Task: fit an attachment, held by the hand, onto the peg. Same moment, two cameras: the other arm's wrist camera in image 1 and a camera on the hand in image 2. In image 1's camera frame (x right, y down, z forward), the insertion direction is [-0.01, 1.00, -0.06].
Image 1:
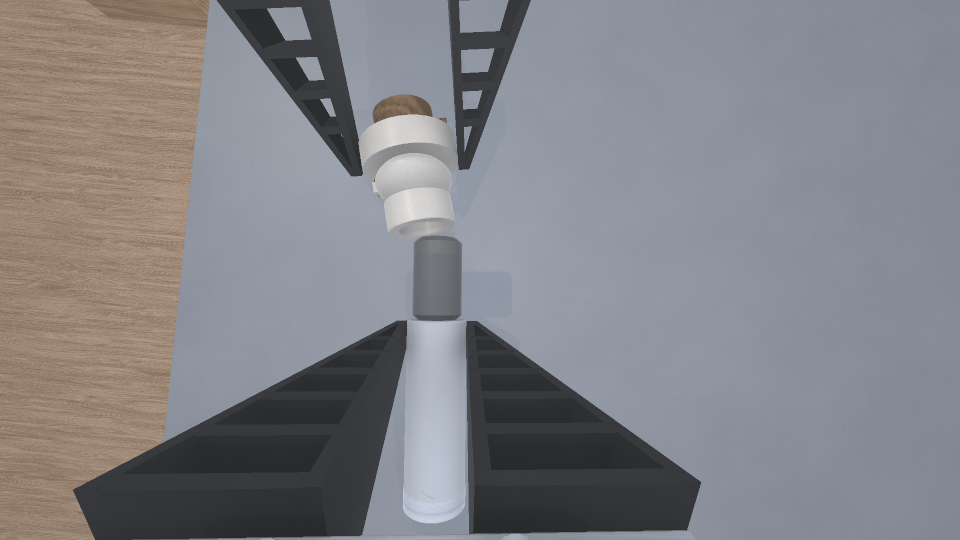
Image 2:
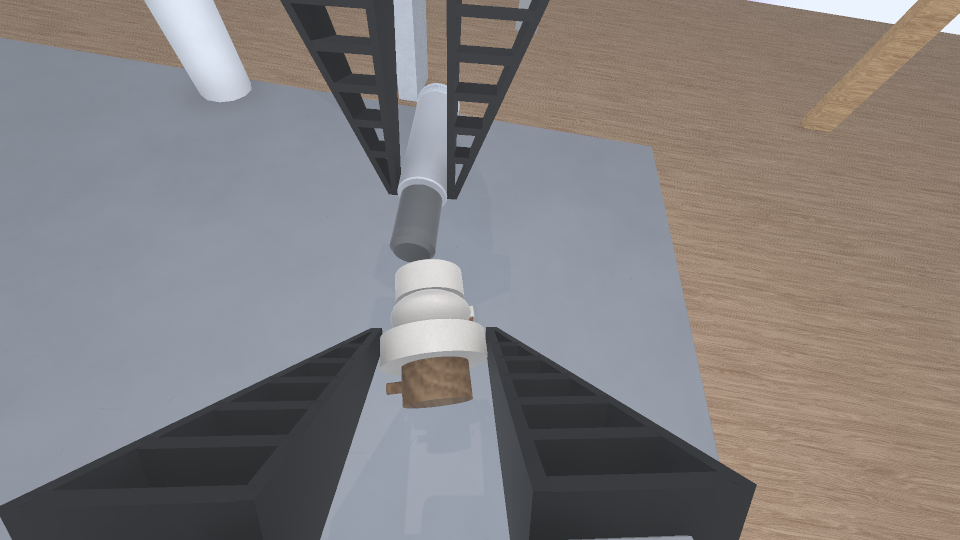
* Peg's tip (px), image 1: (438, 239)
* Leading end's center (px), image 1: (422, 229)
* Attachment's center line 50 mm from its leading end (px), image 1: (403, 117)
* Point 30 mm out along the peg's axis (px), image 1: (439, 164)
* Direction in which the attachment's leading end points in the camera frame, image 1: [0.18, 0.98, -0.11]
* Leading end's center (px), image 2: (428, 274)
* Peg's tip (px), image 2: (411, 253)
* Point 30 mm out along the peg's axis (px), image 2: (399, 321)
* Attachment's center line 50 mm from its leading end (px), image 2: (437, 397)
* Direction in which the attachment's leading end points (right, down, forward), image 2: [-0.12, -0.90, 0.43]
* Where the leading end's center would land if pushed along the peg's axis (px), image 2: (430, 264)
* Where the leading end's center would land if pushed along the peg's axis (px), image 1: (422, 241)
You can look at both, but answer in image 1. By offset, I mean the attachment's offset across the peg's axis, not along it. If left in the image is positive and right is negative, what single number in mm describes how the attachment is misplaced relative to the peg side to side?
+6.4 mm
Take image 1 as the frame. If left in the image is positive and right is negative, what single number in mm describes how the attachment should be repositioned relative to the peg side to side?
-6.4 mm
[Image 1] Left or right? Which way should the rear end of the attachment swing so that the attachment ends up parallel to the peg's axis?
Right
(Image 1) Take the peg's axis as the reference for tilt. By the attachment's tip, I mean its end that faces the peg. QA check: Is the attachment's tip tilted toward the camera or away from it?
The tip is tilted 4° toward the camera.
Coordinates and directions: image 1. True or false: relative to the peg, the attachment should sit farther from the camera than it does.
False
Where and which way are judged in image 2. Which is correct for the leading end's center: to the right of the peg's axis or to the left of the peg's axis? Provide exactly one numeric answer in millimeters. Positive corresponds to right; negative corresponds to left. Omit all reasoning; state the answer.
8.2
